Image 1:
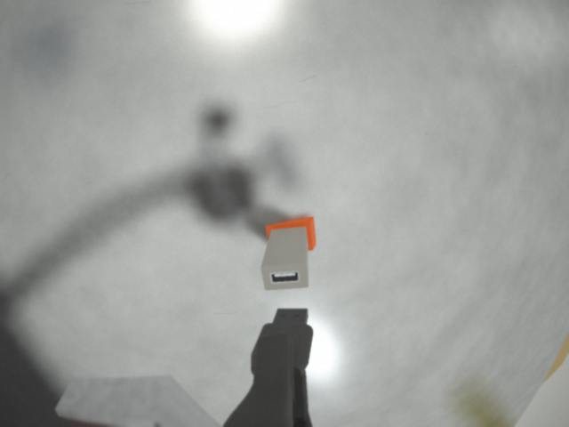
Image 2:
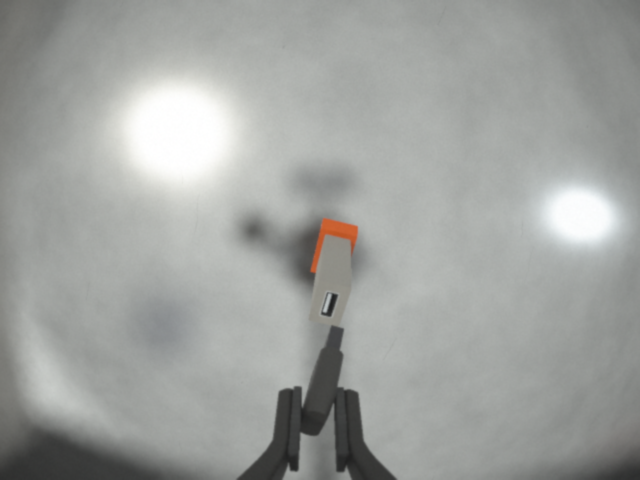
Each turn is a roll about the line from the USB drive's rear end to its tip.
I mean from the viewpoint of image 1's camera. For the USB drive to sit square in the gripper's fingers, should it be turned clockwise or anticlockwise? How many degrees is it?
anticlockwise, 11°
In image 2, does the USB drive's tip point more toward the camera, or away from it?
away
